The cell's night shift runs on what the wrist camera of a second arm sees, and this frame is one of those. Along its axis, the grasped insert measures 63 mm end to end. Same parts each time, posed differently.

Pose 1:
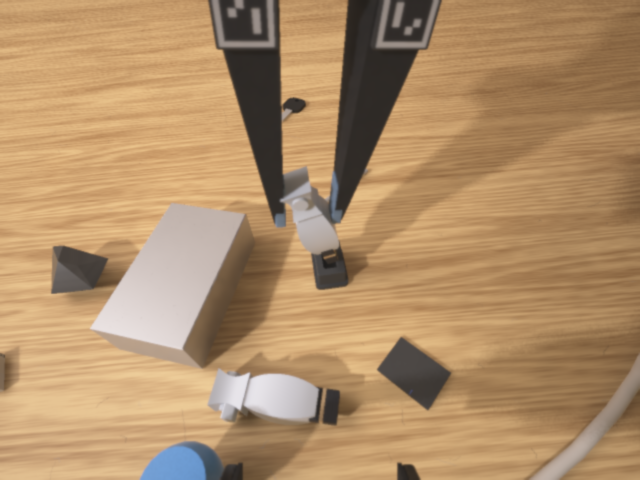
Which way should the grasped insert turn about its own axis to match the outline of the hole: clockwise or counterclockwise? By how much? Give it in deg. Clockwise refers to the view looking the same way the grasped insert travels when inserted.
0.0°
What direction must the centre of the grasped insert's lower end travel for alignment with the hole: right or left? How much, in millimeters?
1.6 mm left
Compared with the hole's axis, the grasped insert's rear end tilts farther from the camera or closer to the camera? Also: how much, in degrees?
1.2° closer
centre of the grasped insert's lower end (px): (331, 252)

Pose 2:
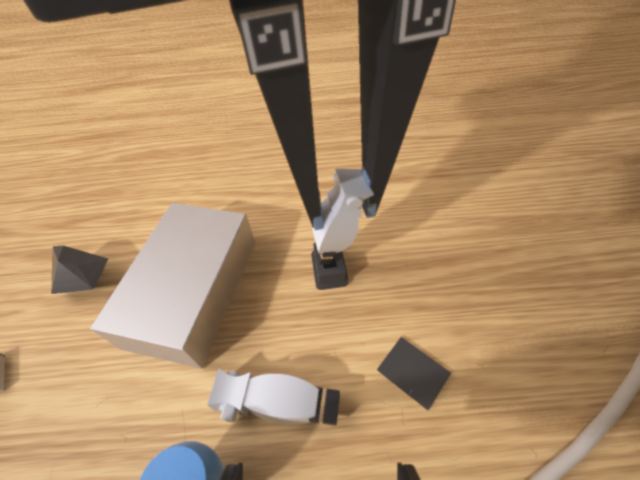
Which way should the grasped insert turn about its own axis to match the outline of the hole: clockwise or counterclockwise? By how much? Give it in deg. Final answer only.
5.9° clockwise
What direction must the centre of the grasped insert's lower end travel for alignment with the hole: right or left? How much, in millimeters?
4.6 mm right
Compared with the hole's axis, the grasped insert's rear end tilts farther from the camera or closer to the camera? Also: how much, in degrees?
0.6° farther
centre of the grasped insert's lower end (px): (321, 254)

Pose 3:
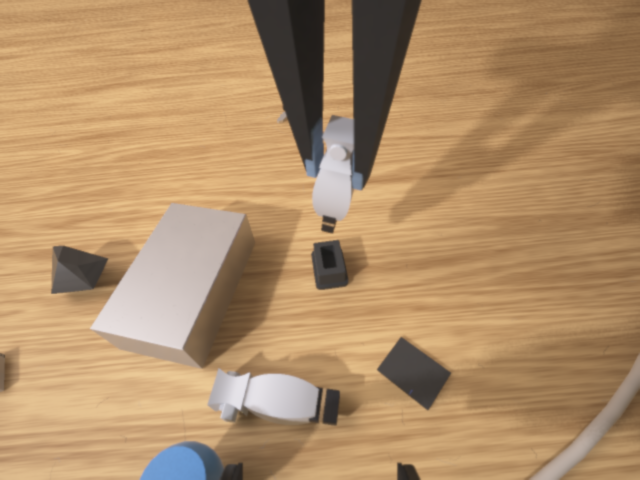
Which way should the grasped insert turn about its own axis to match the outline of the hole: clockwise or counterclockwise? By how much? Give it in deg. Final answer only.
22.2° counterclockwise
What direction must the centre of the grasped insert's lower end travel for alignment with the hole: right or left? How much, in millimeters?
1.3 mm left
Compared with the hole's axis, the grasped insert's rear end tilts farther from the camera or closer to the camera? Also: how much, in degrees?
0.9° farther
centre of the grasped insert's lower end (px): (329, 223)

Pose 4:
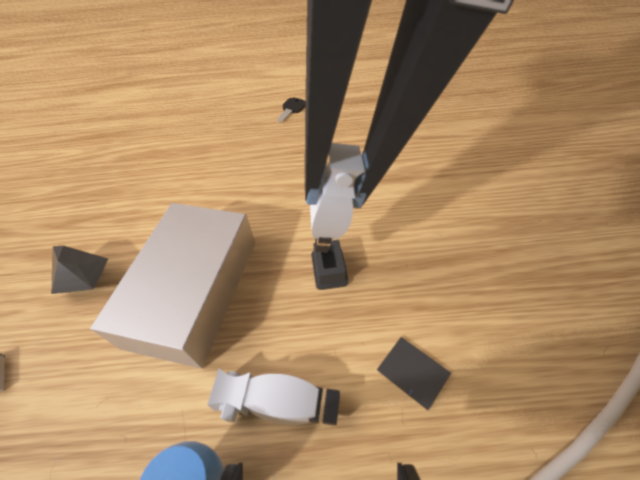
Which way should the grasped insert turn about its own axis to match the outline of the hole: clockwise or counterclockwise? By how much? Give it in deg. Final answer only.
4.2° counterclockwise
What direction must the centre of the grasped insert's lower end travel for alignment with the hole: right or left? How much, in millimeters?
4.5 mm right
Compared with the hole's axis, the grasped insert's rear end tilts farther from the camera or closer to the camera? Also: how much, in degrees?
0.9° farther
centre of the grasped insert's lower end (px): (320, 242)

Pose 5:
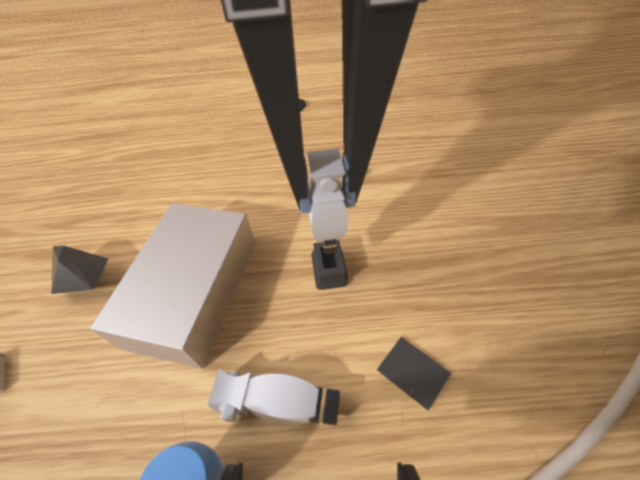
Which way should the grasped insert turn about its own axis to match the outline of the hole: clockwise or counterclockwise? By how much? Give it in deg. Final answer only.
0.0°
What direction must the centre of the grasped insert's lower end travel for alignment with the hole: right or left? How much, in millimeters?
0.0 mm
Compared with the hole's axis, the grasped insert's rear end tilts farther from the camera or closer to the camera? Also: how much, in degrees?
0.0°
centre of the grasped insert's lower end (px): (328, 243)
